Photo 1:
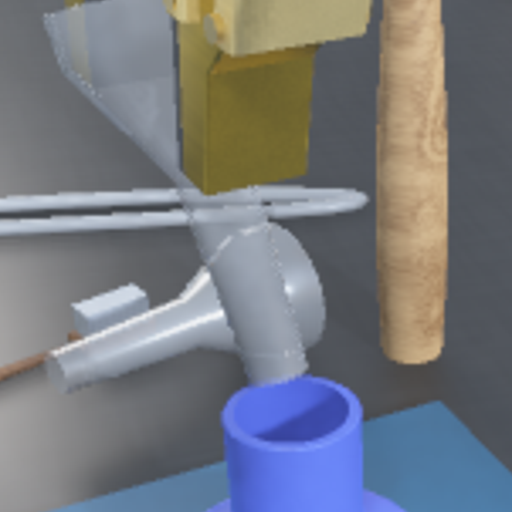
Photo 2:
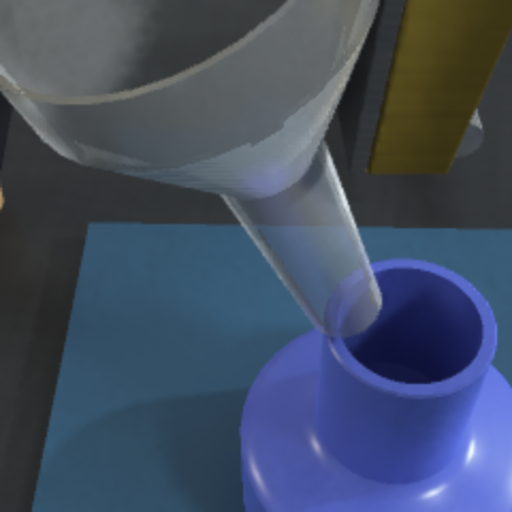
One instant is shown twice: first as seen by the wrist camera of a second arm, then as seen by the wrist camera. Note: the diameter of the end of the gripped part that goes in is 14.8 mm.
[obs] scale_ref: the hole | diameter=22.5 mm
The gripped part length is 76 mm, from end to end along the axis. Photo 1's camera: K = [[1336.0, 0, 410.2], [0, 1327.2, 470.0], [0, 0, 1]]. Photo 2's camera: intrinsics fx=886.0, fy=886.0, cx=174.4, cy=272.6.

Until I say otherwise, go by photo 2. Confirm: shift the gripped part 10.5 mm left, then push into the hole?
Not yet. That move goes the wrong way. Swing the gripped part's upper end 15.8° right and 11.4° away from the camera, pivoting on its tip. Shift the gripped part 10.5 mm right. Then guide it straight in.
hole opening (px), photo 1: (291, 410)
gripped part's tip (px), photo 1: (279, 374)
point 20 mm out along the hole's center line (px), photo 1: (286, 320)
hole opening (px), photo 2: (409, 323)
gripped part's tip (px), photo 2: (344, 304)
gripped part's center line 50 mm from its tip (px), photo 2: (241, 109)
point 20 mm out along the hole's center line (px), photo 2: (427, 242)
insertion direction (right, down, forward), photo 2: [0.08, 0.61, 0.79]
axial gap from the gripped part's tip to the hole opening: 2.1 mm
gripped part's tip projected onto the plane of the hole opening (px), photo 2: (343, 311)
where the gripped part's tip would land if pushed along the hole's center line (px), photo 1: (279, 383)

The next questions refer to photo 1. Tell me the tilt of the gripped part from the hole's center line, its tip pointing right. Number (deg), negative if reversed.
13.7
